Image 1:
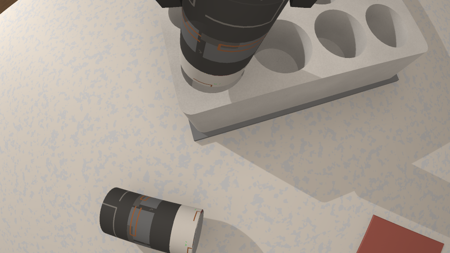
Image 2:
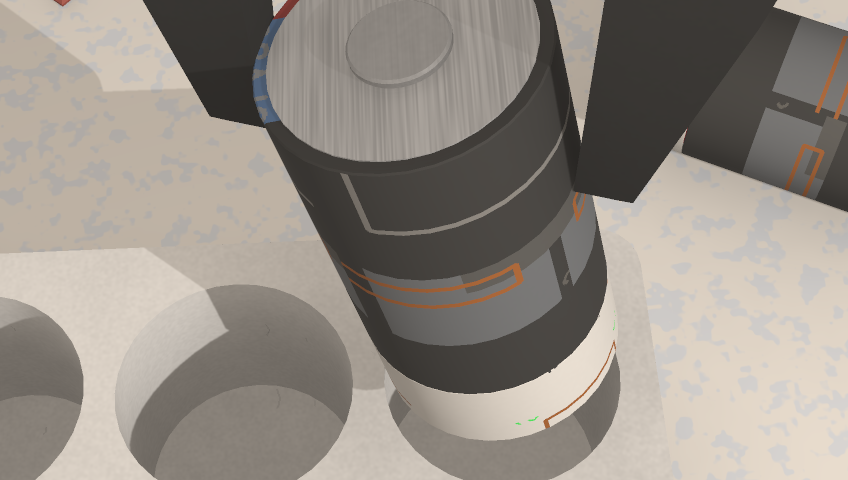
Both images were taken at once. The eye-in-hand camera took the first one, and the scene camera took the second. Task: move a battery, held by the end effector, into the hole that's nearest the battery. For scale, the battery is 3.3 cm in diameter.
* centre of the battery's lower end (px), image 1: (213, 55)
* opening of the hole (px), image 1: (213, 62)
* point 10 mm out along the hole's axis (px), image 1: (211, 53)
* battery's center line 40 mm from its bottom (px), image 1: (229, 4)
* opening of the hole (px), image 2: (502, 375)
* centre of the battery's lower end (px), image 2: (500, 334)
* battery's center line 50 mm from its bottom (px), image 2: (423, 112)
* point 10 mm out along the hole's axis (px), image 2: (505, 344)
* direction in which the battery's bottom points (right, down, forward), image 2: [0.22, 0.55, 0.81]
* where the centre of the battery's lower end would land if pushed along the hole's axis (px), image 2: (497, 366)
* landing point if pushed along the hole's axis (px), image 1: (214, 64)
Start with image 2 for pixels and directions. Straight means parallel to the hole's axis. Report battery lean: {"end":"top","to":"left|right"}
{"end":"top","to":"left"}
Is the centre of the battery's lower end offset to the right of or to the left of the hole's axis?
left
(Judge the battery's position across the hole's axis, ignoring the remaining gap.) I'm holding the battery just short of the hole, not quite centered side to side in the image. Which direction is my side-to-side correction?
Rightward.
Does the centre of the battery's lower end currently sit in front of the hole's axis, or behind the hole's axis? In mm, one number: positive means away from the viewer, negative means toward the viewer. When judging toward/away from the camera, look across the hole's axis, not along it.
1.4
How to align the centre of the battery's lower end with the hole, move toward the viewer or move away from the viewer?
toward
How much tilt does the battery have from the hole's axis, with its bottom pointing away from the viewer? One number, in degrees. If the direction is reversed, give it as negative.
-1
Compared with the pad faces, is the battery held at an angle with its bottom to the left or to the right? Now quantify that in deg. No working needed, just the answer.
right, 13 degrees
